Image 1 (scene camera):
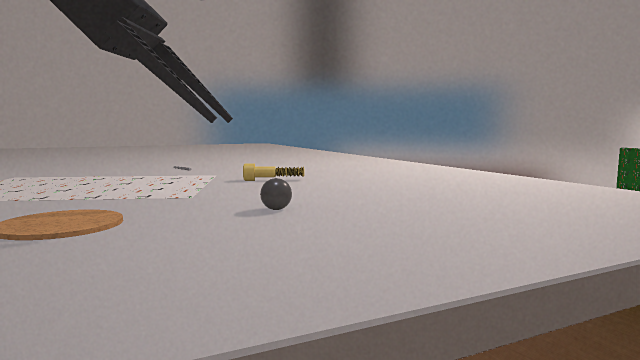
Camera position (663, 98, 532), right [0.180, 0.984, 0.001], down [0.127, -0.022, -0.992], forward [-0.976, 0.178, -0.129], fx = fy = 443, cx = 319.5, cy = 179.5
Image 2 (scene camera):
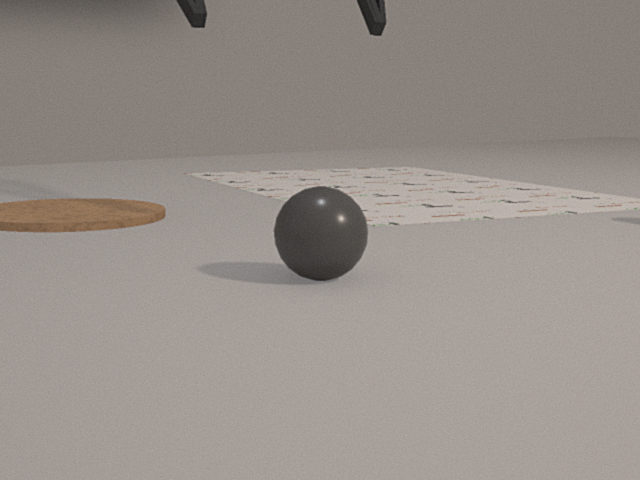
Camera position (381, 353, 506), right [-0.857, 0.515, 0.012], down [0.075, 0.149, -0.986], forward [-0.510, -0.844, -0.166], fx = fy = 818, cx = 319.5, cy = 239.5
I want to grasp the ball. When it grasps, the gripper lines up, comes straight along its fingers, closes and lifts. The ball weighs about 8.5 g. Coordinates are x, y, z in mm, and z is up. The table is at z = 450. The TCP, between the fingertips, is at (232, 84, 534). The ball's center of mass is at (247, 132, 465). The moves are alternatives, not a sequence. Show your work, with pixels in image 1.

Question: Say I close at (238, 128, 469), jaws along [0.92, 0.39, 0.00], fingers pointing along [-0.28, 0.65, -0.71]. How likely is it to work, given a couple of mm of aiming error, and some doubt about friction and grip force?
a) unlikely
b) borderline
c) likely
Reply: Open fingertips: (257, 184) and (288, 192)
Their height above the table: 19 mm
Way in: clear.
The fingers overlap it by 13 mm from their tips.
Width at the pads: 28 mm
Once gripped, the pads press on it about 15° from head-on.
Weight: about 8.5 g
Center of mass: (276, 194)
The pads can hold that.
Answer: c

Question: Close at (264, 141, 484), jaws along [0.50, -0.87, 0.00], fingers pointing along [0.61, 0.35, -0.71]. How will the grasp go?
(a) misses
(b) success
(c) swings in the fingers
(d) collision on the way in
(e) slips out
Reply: Open fingertips: (256, 178) and (314, 173)
Their height above the table: 34 mm
Way in: clear.
Between the pads: nothing. They close 9 mm to the side of it.
Answer: a

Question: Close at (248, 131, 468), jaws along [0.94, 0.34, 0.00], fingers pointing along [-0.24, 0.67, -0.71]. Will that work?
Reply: Open fingertips: (261, 187) and (289, 196)
Their height above the table: 18 mm
Way in: clear.
The fingers overlap it by 12 mm from their tips.
Width at the pads: 28 mm
Once gripped, the pads press on it about 15° from head-on.
Weight: about 8.5 g
Center of mass: (276, 194)
The pads can hold that.
Answer: Yes.

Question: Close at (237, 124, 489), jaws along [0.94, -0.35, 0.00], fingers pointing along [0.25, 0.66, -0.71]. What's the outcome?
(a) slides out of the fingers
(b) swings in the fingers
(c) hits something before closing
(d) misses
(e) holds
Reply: Open fingertips: (256, 171) and (276, 164)
Their height above the table: 39 mm
Way in: clear.
Between the pads: nothing. They close 11 mm short of it.
Answer: d

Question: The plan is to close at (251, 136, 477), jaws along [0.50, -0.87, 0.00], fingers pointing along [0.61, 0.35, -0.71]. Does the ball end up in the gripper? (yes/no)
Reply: Open fingertips: (251, 185) and (307, 179)
Their height above the table: 27 mm
Way in: clear.
The fingers overlap it by 8 mm from their tips.
They meet a corner or a slope.
That's too steep for friction to hold.
Answer: no
